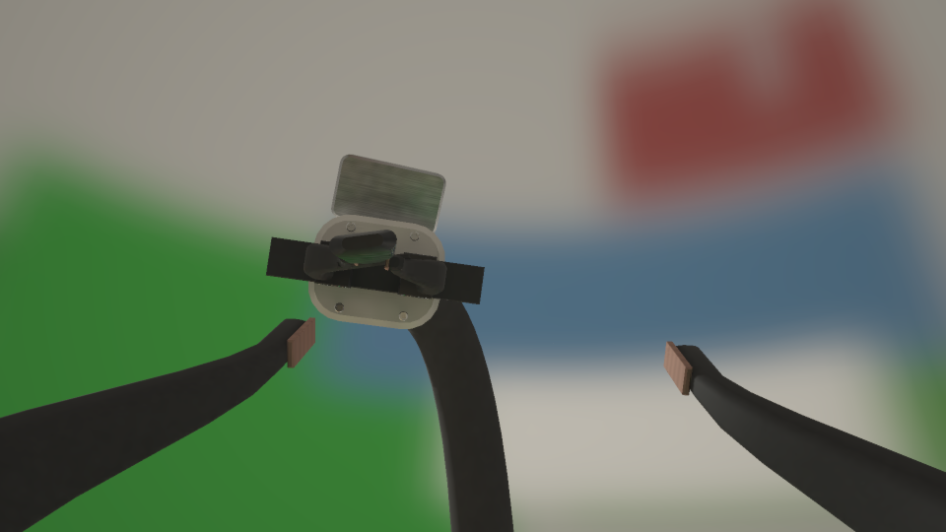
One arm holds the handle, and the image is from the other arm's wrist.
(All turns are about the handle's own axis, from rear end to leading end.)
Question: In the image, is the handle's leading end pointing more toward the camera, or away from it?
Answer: Toward

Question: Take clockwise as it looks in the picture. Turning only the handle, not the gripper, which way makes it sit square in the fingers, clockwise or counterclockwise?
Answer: Clockwise

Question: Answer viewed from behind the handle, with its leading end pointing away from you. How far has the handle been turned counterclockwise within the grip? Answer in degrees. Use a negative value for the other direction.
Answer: -16
